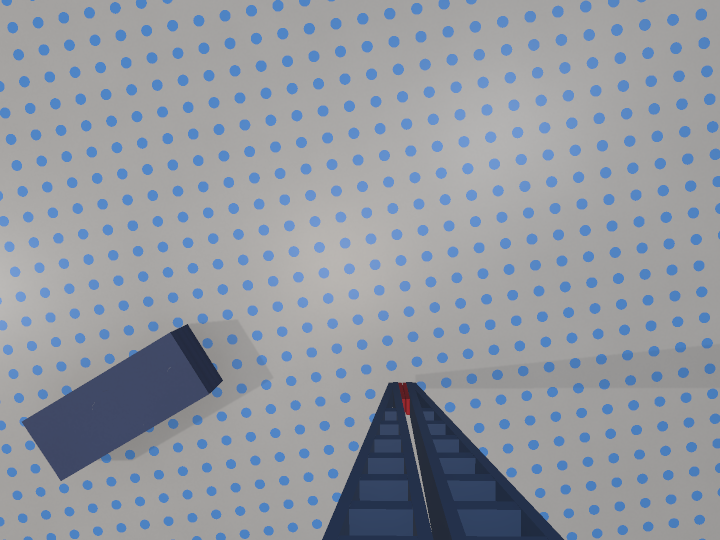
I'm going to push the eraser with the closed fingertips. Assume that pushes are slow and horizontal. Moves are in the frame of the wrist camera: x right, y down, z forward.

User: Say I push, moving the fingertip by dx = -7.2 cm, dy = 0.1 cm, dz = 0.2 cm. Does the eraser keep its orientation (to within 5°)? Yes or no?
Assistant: Yes
